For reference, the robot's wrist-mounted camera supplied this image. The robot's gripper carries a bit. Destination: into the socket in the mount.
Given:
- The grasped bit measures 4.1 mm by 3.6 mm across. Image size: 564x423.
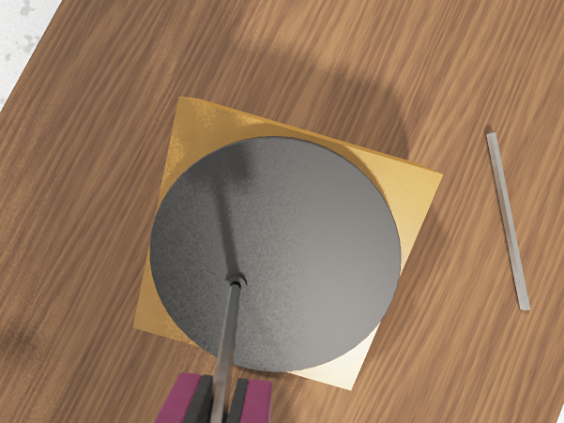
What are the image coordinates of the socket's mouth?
[235, 286]
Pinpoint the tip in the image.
[234, 289]
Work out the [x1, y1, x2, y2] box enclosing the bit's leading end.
[229, 284, 240, 293]
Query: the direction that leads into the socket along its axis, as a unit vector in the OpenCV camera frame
[0.07, -0.29, 0.95]
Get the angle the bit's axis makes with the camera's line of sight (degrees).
25 degrees
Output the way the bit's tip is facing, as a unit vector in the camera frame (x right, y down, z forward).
[-0.03, -0.26, 0.97]
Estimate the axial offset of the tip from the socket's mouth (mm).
2.0 mm
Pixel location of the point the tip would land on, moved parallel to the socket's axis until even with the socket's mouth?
[235, 286]
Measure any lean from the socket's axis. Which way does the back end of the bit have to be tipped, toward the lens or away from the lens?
Away from the lens
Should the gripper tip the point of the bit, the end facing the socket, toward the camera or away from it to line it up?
Toward the camera
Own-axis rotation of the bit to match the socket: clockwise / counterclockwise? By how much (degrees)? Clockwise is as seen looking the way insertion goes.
Clockwise, 13 degrees
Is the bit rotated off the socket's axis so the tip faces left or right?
Left
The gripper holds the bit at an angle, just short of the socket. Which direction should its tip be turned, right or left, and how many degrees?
Right, 5 degrees
